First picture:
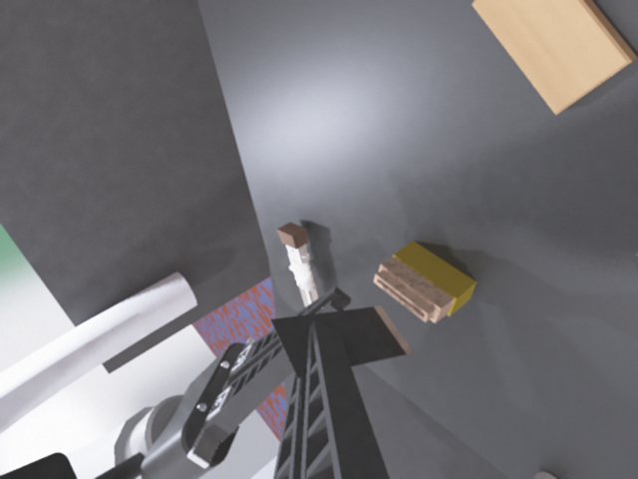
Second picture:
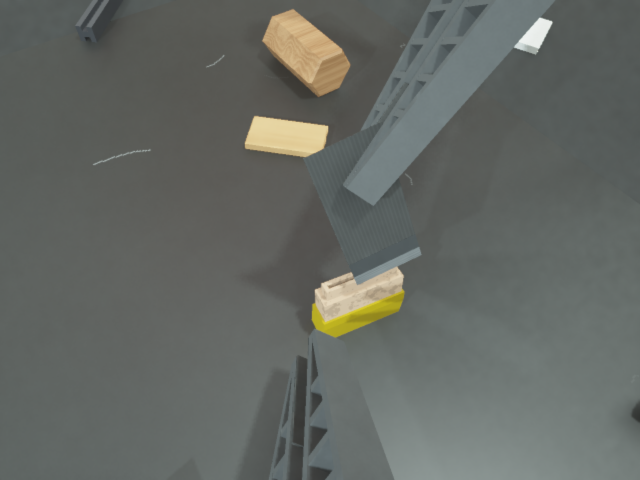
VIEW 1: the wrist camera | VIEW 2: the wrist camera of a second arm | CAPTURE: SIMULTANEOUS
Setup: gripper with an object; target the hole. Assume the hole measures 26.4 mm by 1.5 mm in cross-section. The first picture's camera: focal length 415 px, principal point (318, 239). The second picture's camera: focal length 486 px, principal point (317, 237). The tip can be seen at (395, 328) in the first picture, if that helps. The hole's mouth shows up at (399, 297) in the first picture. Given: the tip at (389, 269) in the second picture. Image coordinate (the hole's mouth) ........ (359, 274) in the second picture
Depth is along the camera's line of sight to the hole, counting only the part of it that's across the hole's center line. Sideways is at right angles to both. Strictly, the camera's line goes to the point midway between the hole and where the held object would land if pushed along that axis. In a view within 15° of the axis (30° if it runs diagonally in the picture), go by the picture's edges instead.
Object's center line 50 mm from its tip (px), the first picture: (293, 345)
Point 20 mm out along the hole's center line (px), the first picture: (367, 317)
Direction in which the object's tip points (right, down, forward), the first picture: [0.83, 0.00, 0.56]
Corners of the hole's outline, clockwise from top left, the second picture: (327, 285), (389, 261), (391, 264), (329, 288)
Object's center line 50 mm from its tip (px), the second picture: (347, 152)
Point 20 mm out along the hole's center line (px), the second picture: (361, 237)
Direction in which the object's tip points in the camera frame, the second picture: [0.34, 0.73, 0.59]
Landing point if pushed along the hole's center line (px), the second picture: (387, 283)
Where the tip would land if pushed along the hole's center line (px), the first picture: (407, 320)
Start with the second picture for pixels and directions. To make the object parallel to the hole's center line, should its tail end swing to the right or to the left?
Right
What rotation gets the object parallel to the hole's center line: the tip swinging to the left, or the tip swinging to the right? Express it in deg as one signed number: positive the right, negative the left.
-19
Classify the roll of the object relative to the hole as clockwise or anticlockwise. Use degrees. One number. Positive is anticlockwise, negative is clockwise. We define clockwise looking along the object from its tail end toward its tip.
-7
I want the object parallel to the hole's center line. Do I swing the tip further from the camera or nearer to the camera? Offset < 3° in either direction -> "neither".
Further
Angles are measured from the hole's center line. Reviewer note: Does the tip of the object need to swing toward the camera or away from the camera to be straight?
The tip needs to swing 5° away from the camera.
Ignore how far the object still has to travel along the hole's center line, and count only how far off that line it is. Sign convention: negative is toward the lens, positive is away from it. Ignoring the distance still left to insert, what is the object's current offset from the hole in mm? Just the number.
-3.1
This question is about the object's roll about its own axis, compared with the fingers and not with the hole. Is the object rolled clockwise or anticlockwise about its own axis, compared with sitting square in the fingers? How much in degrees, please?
Clockwise, 4°
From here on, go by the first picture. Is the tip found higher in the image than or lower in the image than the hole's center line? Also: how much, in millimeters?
Lower, 10.0 mm
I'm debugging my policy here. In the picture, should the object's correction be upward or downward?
Upward
